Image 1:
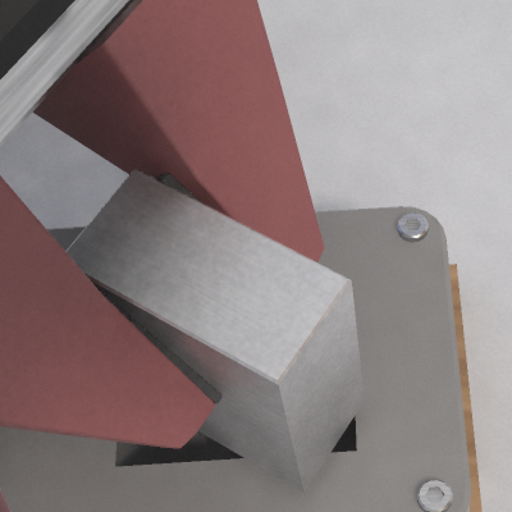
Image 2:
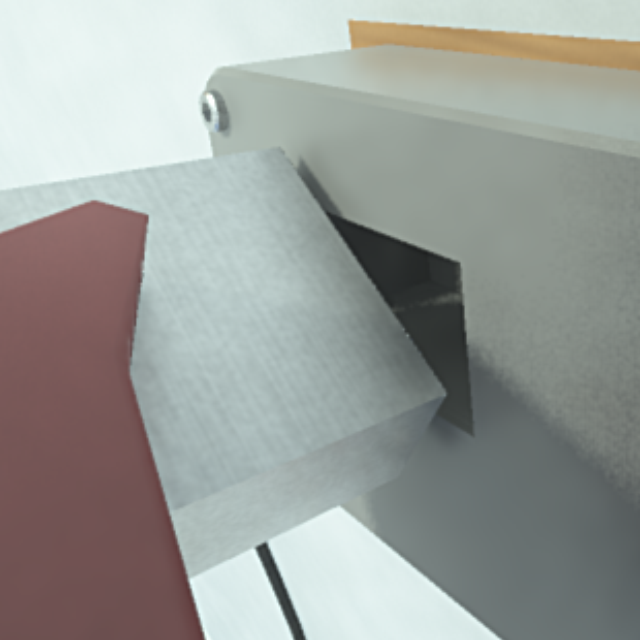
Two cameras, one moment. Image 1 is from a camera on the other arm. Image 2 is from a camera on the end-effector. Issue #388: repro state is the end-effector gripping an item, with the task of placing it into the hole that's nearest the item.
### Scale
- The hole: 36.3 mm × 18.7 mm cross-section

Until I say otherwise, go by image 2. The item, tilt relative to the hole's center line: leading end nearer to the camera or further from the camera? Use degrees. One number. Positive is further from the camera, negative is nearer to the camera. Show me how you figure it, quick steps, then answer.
If it were straight, the item would be seen about 64° from end-on
It's seen about 63° from end-on
Its back end leans 64 - 63 = 1° nearer to the camera, so its leading end points further from the camera
Final answer: 1
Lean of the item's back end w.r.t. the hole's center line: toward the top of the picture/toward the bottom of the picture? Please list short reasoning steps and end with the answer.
Leading end at (341, 309)
20 mm back along its center line: (152, 368)
If it were straight, that would be at (154, 377)
The difference has a component of 9.2 px toward the top of the picture
At about 10.73 px/mm, that's 9.2 / 10.73 = 0.9 mm
Its back end leans asin(0.9 / 20) = 3° that way, so its leading end points toward the bottom of the picture
Final answer: Up
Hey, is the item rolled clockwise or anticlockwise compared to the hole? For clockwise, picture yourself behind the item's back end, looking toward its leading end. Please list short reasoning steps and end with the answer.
Across its leading end, its midline runs from (269, 199) to (423, 436)
Matched to the hole, that would run from (266, 270) to (437, 359)
So it's rolled about 34° clockwise
Final answer: Clockwise
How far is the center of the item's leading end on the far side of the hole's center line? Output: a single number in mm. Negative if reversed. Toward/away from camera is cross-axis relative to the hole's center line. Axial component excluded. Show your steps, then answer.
Image 2: leading end at (341, 309), hole at (363, 302)
Image 1: leading end at (240, 393), hole at (236, 402)
Let g be the gap along the axis, d the offset away from image 2's camera, and s the offset downward in image 2
s ≈ 0.0 mm
In image 2 it looks 2.5 mm out along the axis: 0.89 g + 0.46 d = 2.5
In image 1 it looks 0.9 mm across the axis (right is positive): 0.98 d - 0.21 s = 0.9
Solving: g = 2.3 mm, d = 0.9 mm
Final answer: 0.9
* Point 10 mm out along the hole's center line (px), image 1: (228, 372)
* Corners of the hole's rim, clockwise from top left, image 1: (122, 356), (351, 341), (356, 450), (115, 466)
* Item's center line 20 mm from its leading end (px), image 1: (222, 334)
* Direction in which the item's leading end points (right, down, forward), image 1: [0.02, 0.53, 0.85]
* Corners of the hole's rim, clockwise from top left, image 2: (271, 190), (460, 262), (474, 437), (294, 329)
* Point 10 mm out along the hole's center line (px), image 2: (279, 332)
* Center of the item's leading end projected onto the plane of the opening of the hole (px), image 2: (359, 303)
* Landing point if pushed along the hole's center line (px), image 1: (242, 400)
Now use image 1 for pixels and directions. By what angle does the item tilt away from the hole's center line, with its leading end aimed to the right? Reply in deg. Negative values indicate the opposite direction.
1
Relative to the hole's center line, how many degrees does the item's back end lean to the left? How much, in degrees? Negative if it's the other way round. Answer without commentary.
1
